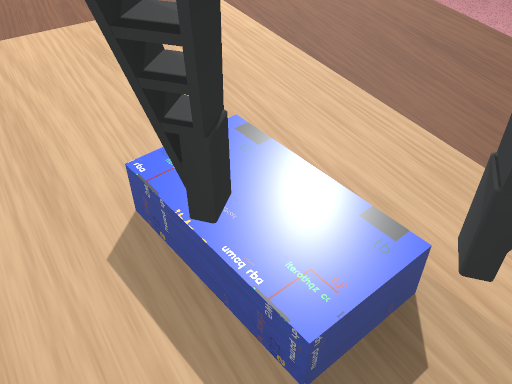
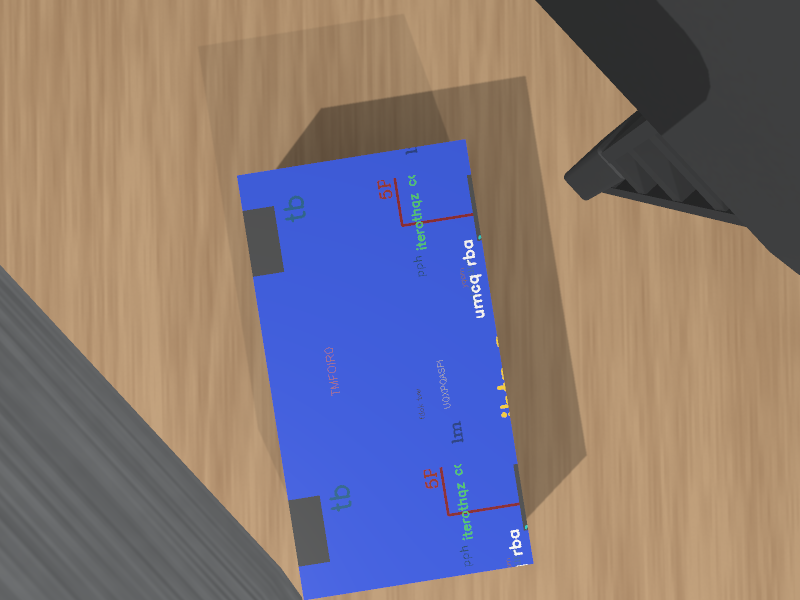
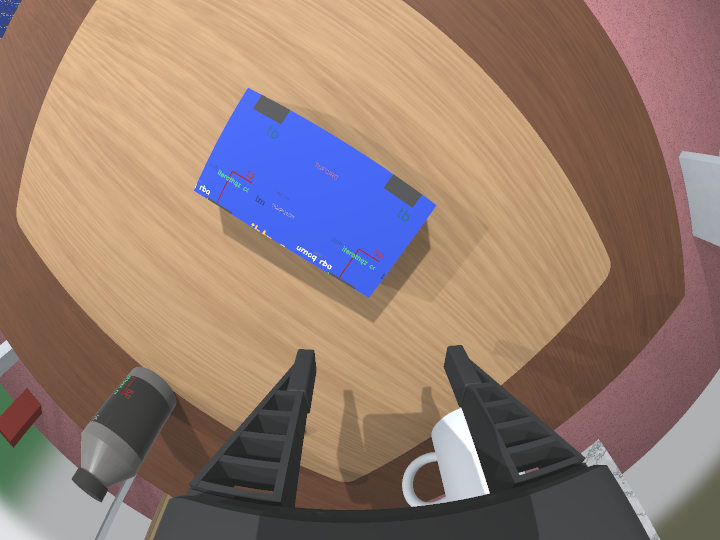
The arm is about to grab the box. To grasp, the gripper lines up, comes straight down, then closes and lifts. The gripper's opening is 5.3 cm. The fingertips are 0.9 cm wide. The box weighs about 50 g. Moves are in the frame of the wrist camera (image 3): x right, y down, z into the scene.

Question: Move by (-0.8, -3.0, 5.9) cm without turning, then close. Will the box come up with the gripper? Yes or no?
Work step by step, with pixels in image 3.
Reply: Open fingertips: (316, 281) and (405, 280)
Their height above the table: 1.5 cm
Way in: clear.
The fingers overlap it by 1.4 cm from their tips.
They meet a corner or a slope.
That's too steep for friction to hold.
Answer: No

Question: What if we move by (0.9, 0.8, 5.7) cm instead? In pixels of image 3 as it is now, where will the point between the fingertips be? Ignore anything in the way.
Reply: (388, 343)

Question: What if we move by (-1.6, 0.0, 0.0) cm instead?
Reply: (341, 360)

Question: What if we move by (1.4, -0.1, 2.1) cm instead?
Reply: (407, 343)

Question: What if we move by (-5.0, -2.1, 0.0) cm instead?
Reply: (258, 306)
